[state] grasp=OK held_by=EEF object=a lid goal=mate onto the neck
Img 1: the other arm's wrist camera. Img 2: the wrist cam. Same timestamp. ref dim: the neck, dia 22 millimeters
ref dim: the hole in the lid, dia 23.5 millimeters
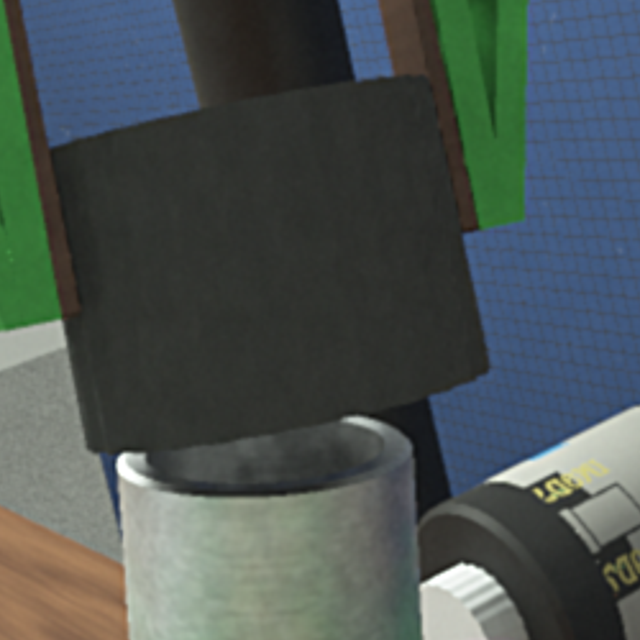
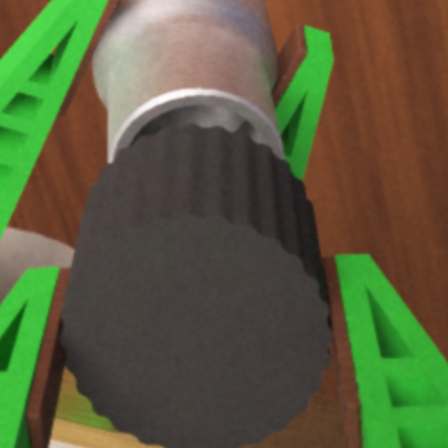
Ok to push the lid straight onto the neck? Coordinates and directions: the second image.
No. Tilt the lid's rear end 4 deg right and 11 deg farther from the camera, pivoting on its leading end. Move the lid 0.7 mm right and 6.6 mm closer to the camera. Then guide it straight on.
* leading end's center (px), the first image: (288, 406)
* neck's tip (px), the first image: (264, 447)
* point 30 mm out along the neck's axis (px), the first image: (238, 48)
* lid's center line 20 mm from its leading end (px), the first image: (231, 131)
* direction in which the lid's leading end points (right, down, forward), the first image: [0.20, 0.98, -0.08]
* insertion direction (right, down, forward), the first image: [0.06, 1.00, 0.06]
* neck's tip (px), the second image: (196, 165)
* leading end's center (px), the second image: (198, 232)
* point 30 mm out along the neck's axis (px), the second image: (218, 352)
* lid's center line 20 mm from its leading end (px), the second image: (195, 332)
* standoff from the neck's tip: 4.6 mm
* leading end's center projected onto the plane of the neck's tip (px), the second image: (195, 207)
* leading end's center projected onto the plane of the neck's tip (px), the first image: (292, 470)
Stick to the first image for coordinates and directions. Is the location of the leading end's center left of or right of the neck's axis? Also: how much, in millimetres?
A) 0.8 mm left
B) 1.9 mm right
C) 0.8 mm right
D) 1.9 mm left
B
